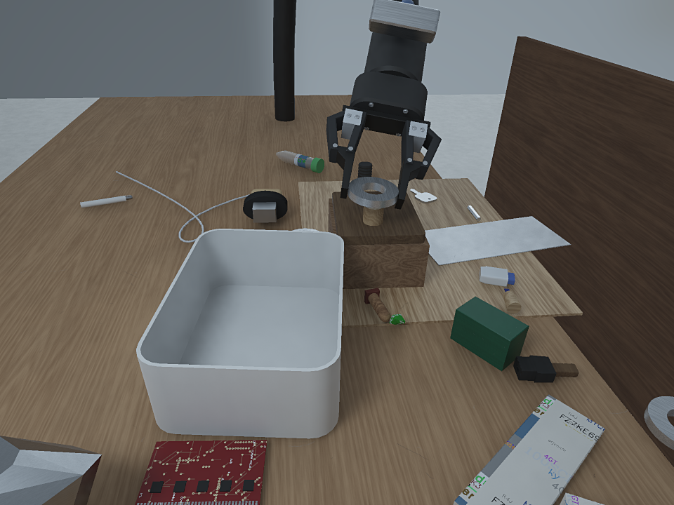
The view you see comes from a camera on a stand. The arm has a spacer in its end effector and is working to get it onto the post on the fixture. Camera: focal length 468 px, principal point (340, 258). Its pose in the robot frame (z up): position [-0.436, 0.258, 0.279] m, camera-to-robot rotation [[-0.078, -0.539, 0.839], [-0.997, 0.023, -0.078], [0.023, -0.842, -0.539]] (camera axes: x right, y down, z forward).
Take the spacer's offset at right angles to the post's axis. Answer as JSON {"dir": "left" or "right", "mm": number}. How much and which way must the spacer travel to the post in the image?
{"dir": "right", "mm": 1.9}
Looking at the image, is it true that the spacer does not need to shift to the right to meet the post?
No
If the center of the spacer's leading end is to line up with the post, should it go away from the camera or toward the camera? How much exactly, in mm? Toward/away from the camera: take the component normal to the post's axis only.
Unclear from this view: somewhere between 7.0 mm away and 16.0 mm away. A closer look or another angle would help.
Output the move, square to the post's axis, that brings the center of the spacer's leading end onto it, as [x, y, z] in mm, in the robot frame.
[8.3, -3.3, 0.0]
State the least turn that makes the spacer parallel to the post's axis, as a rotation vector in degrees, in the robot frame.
[-3, 4, 0]
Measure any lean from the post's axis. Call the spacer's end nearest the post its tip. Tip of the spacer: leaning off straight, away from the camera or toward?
Away
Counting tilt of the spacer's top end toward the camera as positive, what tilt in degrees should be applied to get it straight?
-4°
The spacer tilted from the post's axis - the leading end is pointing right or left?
Left
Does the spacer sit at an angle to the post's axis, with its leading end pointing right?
No
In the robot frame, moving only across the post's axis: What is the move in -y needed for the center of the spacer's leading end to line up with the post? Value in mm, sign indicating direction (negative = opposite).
3.3
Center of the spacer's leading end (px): (372, 195)
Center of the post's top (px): (373, 204)
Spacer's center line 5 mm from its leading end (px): (373, 190)
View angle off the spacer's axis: 62°
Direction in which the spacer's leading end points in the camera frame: [-0.09, 0.80, 0.59]
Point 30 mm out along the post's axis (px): (375, 176)
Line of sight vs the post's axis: 64°
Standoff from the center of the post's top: 13.9 mm
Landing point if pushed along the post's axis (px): (371, 208)
